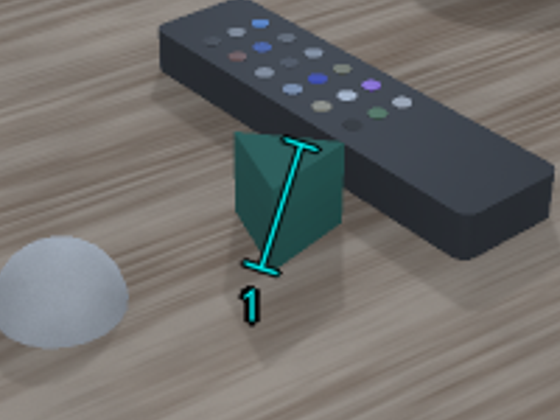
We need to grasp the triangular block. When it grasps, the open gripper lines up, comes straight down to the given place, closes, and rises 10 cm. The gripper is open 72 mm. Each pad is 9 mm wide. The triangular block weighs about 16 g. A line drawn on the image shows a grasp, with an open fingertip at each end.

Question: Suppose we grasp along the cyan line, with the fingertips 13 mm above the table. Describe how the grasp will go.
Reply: It's held firmly, and lifts cleanly.
